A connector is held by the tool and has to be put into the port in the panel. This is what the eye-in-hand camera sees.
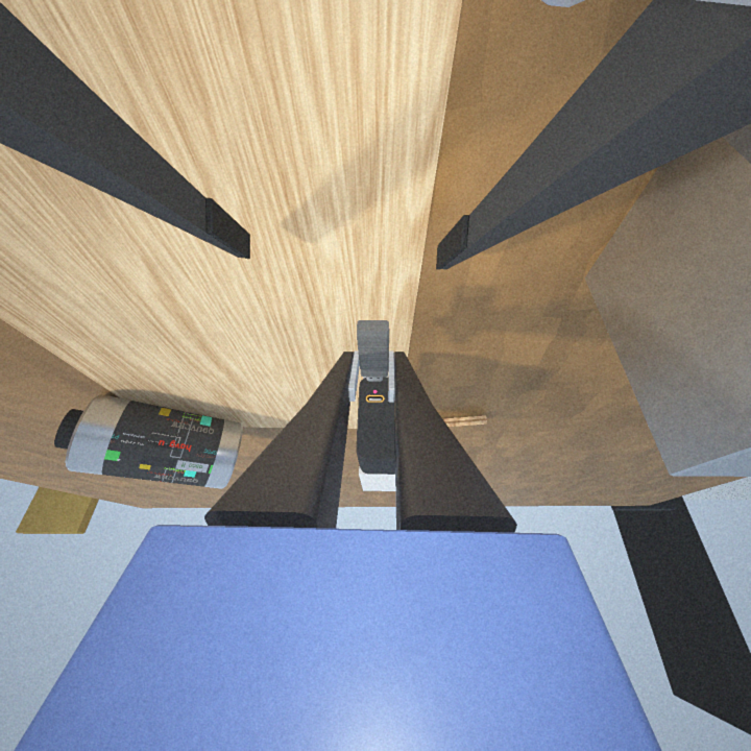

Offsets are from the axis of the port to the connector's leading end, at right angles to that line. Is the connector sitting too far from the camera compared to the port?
Yes
